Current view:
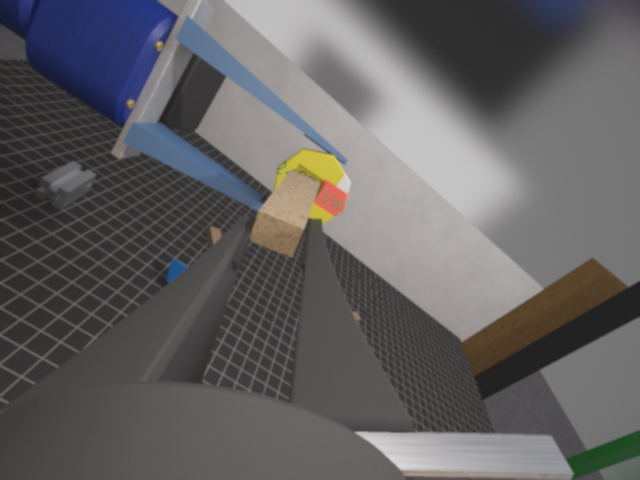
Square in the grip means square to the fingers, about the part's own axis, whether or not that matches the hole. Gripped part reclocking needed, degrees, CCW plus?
+21.0°

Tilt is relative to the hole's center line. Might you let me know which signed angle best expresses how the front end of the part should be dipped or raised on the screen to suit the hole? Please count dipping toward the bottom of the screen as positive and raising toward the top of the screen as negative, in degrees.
+6.0°

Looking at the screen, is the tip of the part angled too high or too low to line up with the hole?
Too high

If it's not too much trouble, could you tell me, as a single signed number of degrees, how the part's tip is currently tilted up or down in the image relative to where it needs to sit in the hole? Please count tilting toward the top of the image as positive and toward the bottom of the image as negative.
+6.0°

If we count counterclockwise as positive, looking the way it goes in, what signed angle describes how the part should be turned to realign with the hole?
-12.0°

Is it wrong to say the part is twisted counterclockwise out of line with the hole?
No

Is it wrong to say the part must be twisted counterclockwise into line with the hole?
Yes

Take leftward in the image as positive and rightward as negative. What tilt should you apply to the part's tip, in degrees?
6.9°

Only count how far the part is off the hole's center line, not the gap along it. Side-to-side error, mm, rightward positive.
-1.9 mm
